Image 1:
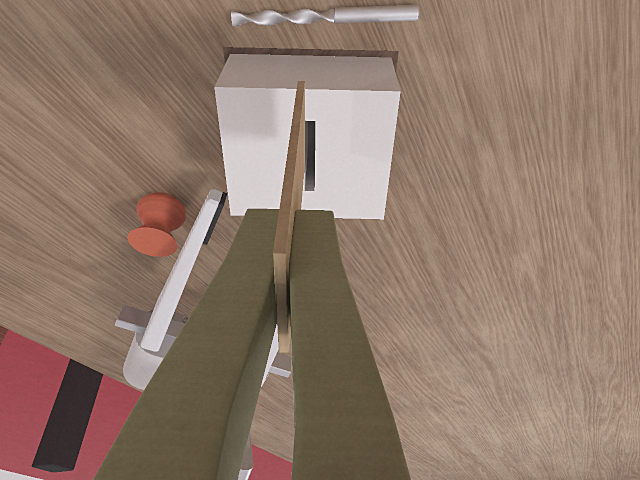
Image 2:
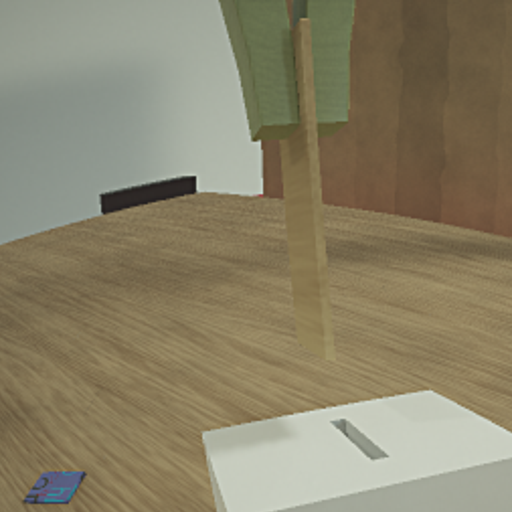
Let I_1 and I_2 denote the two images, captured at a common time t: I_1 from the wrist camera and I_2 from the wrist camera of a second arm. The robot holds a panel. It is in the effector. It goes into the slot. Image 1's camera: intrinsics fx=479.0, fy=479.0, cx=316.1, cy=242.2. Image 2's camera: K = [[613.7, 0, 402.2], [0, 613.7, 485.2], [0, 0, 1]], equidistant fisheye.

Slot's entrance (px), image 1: (309, 157)
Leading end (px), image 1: (301, 123)
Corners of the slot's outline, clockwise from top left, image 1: (304, 120), (315, 120), (314, 191), (304, 190)
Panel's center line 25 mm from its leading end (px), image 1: (297, 161)
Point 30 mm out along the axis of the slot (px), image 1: (306, 200)
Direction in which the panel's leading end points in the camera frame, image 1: [0.03, -0.64, 0.76]
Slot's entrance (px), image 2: (357, 437)
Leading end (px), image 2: (315, 351)
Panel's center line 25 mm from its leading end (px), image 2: (306, 257)
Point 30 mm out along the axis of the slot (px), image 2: (346, 313)
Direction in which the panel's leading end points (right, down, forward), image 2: [0.06, 0.91, 0.41]
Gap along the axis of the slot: 17.7 mm
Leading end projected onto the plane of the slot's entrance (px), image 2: (321, 414)
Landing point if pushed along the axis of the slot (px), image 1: (304, 102)

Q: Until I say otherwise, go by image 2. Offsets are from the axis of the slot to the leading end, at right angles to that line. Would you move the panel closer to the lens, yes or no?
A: Yes

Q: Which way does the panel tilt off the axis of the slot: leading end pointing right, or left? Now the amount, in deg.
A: 0.0°

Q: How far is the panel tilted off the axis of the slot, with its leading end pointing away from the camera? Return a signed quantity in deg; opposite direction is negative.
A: 0.0

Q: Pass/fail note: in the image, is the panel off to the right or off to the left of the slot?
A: Off to the left

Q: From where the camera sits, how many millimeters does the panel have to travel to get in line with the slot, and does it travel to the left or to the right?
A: 8.4 mm, to the right

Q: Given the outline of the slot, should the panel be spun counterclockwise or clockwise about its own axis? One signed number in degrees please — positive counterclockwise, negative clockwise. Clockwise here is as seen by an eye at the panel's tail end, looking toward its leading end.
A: 0.0

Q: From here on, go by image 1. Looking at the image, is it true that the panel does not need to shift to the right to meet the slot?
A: No
